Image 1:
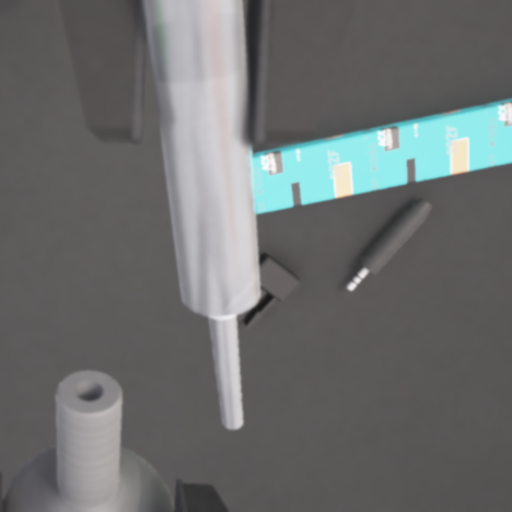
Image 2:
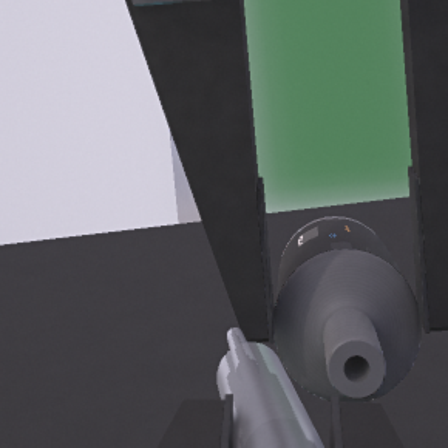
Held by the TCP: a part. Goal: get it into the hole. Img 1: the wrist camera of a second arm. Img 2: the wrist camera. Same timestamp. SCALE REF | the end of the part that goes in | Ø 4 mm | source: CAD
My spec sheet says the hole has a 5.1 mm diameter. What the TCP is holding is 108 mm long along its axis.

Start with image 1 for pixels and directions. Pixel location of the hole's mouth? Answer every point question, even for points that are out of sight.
(89, 390)

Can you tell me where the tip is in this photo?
(232, 422)

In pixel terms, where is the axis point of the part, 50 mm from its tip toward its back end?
(203, 118)

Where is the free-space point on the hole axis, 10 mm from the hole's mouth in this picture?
(89, 344)

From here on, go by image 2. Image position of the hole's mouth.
(356, 369)

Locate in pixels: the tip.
(234, 335)

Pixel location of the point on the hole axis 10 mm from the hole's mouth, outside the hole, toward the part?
(360, 387)

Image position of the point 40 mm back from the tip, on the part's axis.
(263, 412)

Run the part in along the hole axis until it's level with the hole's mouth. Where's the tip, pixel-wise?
(235, 333)

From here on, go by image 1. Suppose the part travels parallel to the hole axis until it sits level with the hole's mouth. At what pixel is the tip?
(231, 430)

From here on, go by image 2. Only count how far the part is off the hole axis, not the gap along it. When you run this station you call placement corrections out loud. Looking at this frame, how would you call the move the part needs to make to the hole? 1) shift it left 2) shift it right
2

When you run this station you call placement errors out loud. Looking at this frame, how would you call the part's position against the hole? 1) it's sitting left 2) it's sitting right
1

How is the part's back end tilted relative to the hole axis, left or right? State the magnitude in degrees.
right, 10°

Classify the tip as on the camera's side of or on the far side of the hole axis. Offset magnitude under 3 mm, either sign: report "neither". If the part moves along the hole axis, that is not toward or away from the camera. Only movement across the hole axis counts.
camera's side

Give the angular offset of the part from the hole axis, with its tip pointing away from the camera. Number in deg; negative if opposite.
0
